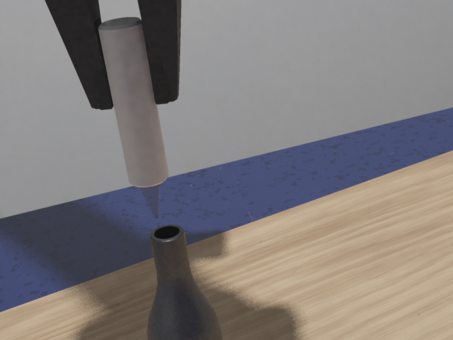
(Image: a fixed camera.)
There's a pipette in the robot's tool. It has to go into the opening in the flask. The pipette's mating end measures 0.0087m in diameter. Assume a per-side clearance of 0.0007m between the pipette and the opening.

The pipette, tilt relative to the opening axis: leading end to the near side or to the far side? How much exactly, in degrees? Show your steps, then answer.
If it were straight, the pipette would be seen about 64° from end-on
It's seen about 62° from end-on
Its top leans 64 - 62 = 2° to the near side, so its leading end points to the far side
Final answer: 2° to the far side

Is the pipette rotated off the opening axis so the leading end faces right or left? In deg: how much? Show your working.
Leading end at [156, 217]
50 mm back along its center line: [133, 92]
If it were straight, that would be at [133, 91]
The difference has a component of 0.8 px left
At about 2.86 px/mm, that's 0.8 / 2.86 = 0.3 mm
Its top leans asin(0.3 / 50) = 0° that way
Final answer: 0°

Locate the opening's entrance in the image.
[166, 232]

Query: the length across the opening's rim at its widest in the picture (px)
26

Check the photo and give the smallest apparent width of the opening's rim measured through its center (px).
12

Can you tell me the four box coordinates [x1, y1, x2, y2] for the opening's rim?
[154, 226, 179, 238]

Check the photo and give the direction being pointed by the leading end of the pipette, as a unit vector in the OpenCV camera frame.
[0.12, 0.90, 0.41]

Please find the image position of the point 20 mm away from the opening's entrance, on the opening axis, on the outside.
[158, 185]

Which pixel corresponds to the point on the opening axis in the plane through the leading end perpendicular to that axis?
[164, 216]

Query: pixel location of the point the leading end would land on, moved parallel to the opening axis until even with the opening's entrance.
[159, 233]
